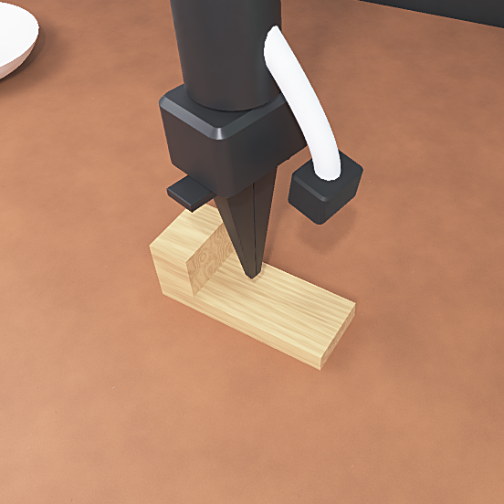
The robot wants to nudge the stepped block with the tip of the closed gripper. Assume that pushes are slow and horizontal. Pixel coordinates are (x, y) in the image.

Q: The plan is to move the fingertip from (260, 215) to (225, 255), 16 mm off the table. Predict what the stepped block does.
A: It slides, and turns counterclockwise by about 10° (seen from above).
